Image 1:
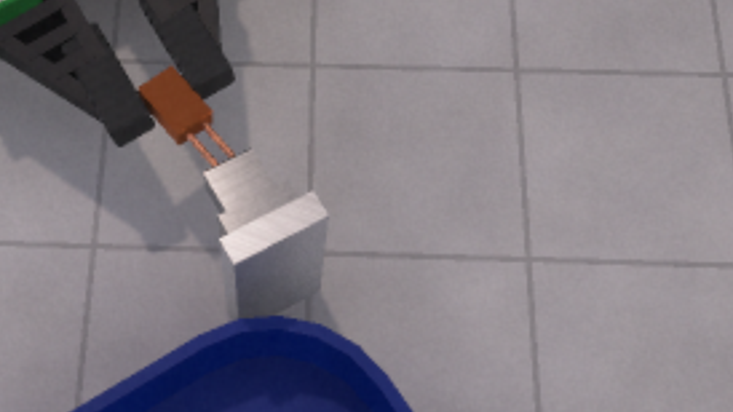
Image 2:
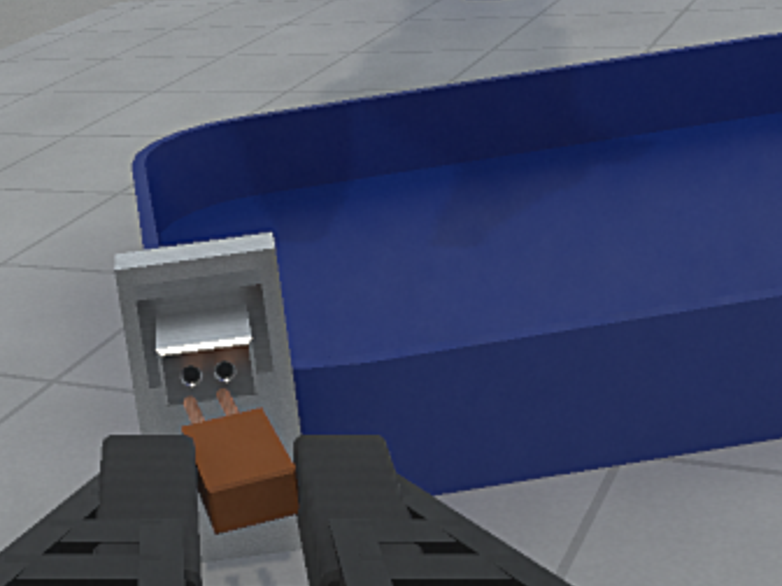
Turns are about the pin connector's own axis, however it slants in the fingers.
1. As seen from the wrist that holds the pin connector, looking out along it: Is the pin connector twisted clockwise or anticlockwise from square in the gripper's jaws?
Anticlockwise
